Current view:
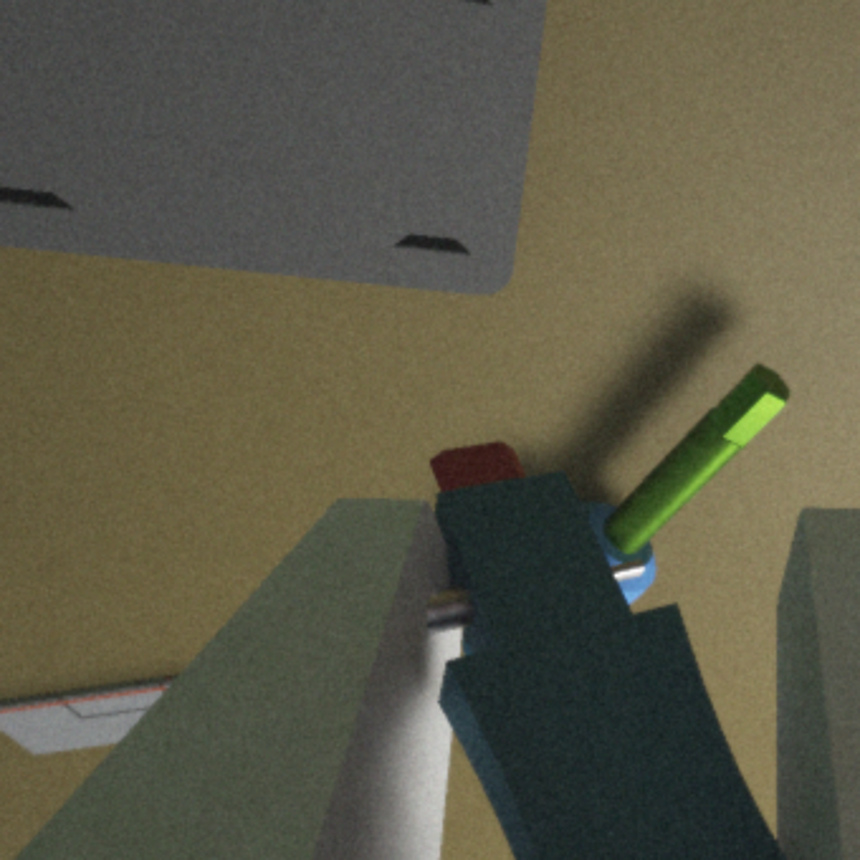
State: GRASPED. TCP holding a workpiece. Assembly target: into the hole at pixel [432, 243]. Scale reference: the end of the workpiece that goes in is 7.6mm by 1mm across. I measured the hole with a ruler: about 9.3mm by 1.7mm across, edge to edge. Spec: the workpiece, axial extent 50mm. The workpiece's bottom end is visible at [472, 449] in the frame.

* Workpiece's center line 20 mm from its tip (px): [557, 649]
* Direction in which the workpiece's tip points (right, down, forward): [-0.38, -0.82, 0.42]
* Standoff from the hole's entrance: 47 mm
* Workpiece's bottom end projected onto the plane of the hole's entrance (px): [466, 171]
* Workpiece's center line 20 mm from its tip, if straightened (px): [475, 643]
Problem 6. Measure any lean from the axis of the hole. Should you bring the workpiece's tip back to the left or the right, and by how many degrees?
The right, 18°
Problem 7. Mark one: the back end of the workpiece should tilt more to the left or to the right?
left
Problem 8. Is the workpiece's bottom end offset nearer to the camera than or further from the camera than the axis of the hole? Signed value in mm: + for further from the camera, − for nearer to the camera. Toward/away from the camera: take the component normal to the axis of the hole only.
-9
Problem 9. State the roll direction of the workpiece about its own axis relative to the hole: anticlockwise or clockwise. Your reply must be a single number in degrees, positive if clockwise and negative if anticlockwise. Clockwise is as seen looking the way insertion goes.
1
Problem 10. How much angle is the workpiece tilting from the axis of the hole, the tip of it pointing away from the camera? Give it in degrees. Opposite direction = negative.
-7
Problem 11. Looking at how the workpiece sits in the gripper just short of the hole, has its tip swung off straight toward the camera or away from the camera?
Its tip has swung 7° toward the camera.
